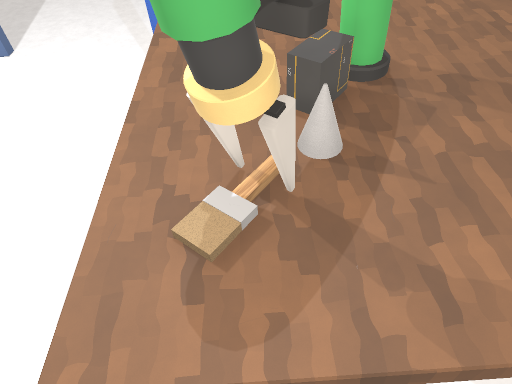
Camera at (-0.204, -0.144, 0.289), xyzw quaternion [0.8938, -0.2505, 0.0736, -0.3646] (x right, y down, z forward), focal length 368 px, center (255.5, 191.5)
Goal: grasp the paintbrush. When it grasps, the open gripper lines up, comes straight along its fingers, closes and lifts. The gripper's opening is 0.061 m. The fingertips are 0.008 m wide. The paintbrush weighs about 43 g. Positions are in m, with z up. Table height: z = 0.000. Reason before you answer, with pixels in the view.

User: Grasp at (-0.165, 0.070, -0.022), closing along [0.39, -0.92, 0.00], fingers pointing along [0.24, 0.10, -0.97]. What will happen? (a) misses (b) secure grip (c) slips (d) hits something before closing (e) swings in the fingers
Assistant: Open fingertips: (177, 245) and (222, 275)
Their height above the table: -0.022 m
Way in: a finger hits the table at (165, 238).
Answer: d
